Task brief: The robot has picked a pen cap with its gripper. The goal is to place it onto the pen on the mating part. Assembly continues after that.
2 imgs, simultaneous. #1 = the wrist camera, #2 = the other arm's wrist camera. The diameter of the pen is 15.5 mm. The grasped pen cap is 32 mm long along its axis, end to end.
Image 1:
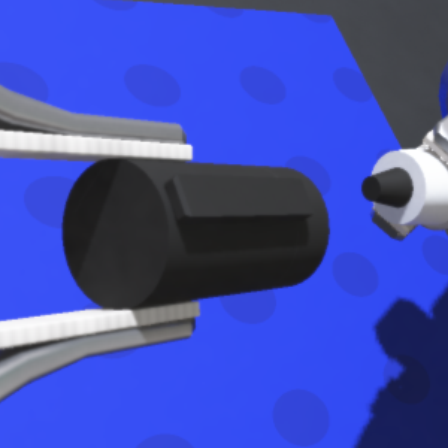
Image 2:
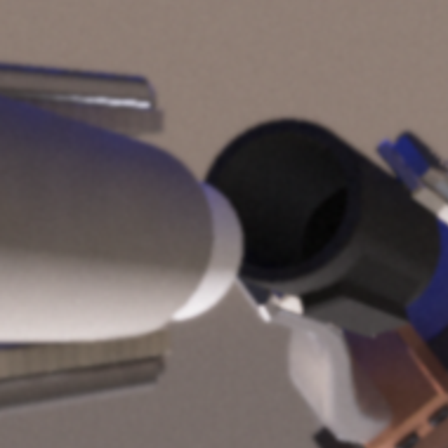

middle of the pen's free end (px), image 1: [370, 188]
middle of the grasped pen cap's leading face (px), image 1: [282, 227]
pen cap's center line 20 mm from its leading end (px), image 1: [185, 231]
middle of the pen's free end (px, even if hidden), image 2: [203, 252]
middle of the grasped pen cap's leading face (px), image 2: [279, 199]
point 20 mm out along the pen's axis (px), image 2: [274, 263]
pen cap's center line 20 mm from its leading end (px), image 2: [341, 232]
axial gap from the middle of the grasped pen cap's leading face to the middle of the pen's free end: 17 mm
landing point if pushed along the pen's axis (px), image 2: [220, 182]
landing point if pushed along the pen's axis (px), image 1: [354, 221]
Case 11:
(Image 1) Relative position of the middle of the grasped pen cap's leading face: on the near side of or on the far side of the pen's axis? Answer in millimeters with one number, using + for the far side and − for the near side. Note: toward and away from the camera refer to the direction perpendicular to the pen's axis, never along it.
+5
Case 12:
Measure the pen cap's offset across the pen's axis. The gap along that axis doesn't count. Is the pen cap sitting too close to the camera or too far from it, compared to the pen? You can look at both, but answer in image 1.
Too far
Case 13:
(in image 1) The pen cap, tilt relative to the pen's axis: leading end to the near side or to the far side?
far side
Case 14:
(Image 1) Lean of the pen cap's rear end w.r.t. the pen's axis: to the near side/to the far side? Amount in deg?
6.8° to the near side
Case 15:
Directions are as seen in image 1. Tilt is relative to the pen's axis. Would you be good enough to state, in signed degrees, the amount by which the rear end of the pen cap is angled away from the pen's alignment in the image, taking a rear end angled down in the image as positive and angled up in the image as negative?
-1.8°
